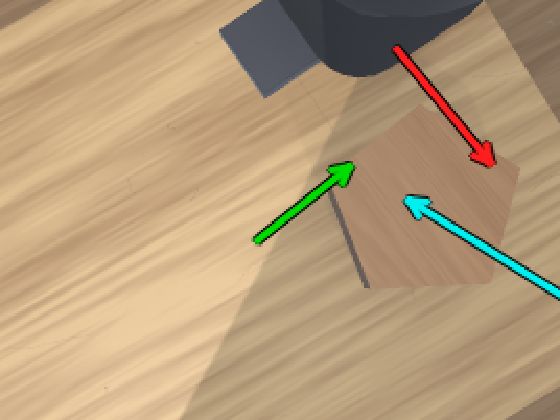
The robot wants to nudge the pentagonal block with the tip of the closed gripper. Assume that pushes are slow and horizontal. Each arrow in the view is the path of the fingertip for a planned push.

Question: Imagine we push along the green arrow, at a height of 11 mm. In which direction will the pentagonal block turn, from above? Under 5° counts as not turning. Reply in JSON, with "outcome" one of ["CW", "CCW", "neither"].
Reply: {"outcome": "CW"}
